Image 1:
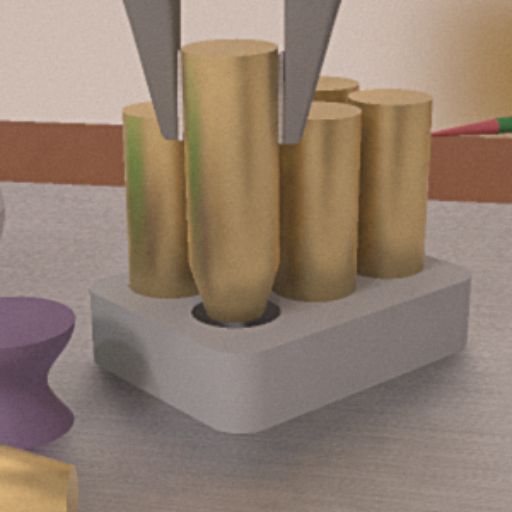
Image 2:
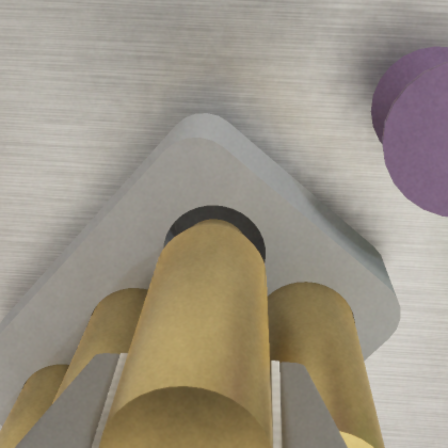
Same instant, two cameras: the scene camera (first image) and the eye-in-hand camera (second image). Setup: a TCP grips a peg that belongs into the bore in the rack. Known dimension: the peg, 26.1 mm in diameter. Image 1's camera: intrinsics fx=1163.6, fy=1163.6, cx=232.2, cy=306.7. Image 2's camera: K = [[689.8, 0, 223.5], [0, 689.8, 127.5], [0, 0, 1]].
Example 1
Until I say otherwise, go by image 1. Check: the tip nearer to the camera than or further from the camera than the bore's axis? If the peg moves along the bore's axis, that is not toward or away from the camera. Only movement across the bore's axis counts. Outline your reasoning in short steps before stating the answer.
Image 1: tip at [235, 311], bore at [236, 311]
Image 2: tip at [214, 250], bore at [214, 253]
Let g be the gap along the axis, d the offset away from image 1's camera, and s the offset to the right in image 1
s ≈ -0.2 mm
In image 1 it looks 0.0 mm out along the axis: 0.93 g + 0.36 d = 0.0
In image 2 it looks -0.7 mm out along the axis: 0.44 g + 0.86 d + 0.26 s = -0.7
Solving: g = 0.4 mm, d = -0.9 mm
=> nearer
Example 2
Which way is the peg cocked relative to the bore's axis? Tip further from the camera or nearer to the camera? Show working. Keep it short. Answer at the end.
If it were straight, the peg would be seen about 69° from end-on
It's seen about 67° from end-on
Its rear end leans 69 - 67 = 2° nearer to the camera, so its tip points further from the camera
=> further
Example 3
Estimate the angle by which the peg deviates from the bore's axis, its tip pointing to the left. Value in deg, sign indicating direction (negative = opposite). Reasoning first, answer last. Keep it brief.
Tip at [235, 311]
50 mm back along its center line: [231, 144]
If it were straight, that would be at [234, 143]
The difference has a component of 2.5 px to the left
At about 3.62 px/mm, that's 2.5 / 3.62 = 0.7 mm
Its rear end leans asin(0.7 / 50) = 1° that way, so its tip points to the right
=> -1
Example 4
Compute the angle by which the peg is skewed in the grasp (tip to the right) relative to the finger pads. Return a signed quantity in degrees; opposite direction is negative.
+1
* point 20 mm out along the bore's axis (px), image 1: [235, 246]
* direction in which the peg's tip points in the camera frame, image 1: [0.02, 0.92, 0.39]
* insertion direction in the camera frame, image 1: [0.01, 0.93, 0.36]
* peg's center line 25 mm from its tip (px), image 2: [208, 297]
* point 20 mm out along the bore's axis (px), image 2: [208, 291]
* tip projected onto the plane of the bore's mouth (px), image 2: [214, 249]
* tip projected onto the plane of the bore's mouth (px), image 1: [235, 312]
